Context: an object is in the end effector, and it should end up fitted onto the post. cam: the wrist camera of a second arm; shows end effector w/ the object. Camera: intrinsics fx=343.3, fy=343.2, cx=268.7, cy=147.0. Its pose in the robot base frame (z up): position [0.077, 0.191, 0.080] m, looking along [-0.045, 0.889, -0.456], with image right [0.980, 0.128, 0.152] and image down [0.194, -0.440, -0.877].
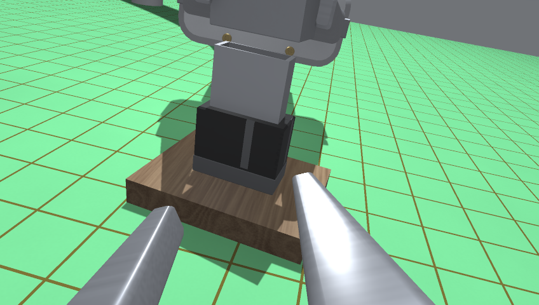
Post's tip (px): (255, 50)
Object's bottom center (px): (262, 31)
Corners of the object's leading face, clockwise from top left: (209, 24), (231, 22), (314, 38), (299, 43)
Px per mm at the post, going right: 3.2
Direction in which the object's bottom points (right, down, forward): [-0.13, 0.89, 0.44]
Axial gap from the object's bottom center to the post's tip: 6 mm

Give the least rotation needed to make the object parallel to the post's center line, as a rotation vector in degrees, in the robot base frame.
[1, 2, 0]

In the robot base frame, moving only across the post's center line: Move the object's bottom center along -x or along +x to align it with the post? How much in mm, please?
1 mm -x

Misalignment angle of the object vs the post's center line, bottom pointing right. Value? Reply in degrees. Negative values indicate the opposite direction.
1

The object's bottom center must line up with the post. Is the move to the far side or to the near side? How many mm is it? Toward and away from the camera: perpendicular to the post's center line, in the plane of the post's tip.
1 mm to the near side

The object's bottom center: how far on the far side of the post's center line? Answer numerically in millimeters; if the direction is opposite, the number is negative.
1

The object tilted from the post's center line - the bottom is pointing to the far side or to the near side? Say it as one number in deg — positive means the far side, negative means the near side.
-1

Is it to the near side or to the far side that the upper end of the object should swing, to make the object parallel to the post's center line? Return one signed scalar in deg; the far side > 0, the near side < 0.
-1

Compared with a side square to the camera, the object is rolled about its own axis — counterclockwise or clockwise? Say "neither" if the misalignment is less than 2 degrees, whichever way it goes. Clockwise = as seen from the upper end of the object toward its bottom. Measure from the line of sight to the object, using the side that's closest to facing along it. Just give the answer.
Clockwise

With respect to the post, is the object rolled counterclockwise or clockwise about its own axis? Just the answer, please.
Clockwise

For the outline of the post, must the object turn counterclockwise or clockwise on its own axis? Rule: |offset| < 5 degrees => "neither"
Counterclockwise

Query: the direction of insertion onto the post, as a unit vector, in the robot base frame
[0.00, 0.00, -1.00]
